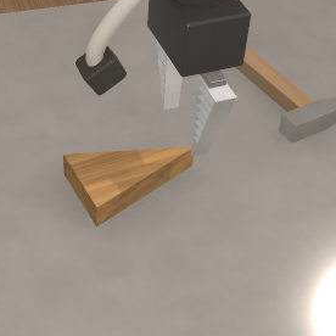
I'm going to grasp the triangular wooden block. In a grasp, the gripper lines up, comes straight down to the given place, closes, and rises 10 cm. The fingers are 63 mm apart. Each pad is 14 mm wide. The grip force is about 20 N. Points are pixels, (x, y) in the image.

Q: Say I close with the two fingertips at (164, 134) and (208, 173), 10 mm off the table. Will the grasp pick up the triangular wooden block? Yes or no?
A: Yes
